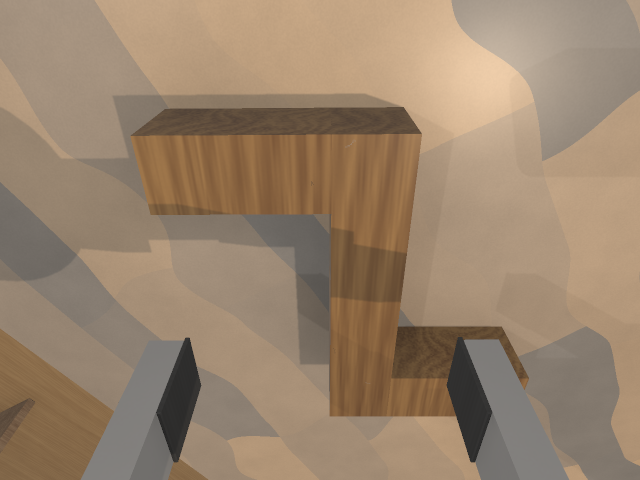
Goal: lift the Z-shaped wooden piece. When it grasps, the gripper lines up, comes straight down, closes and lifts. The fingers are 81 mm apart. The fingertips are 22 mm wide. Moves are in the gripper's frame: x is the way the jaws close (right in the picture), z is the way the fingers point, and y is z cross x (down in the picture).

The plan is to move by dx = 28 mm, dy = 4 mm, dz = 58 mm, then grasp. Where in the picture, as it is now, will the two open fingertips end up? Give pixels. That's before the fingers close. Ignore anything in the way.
(295, 266) and (478, 266)

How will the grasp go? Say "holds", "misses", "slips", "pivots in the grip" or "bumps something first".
holds

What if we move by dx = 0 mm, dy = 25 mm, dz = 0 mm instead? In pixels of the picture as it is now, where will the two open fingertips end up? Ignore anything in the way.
(208, 411) and (439, 411)

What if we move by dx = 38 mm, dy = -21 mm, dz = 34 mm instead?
(316, 248) and (541, 247)

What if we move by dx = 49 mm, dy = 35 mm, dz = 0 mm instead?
(347, 428) and (572, 428)

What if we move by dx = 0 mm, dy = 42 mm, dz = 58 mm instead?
(241, 329) and (405, 329)
